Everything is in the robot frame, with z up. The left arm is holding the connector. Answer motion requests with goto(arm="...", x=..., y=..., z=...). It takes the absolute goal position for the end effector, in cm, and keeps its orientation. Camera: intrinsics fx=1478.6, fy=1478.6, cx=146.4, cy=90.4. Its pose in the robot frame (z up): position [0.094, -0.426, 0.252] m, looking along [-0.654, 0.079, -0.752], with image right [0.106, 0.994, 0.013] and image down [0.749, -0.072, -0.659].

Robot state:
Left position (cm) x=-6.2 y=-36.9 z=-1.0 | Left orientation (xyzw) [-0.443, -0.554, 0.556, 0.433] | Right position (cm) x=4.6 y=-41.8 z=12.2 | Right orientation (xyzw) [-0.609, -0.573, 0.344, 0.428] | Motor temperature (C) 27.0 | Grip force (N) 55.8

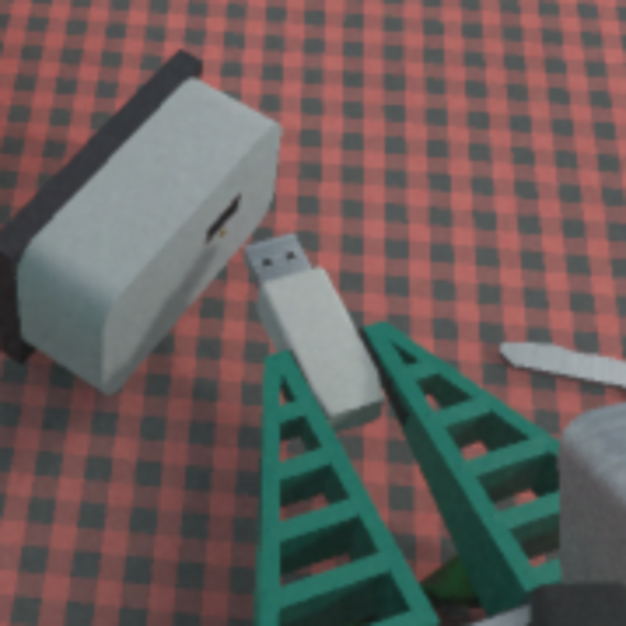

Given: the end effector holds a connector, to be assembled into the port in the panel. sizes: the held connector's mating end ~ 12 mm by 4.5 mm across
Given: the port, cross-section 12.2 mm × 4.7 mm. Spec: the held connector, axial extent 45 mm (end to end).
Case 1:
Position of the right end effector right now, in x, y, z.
x=4.6 y=-41.8 z=12.2
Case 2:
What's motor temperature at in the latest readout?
27.0 C
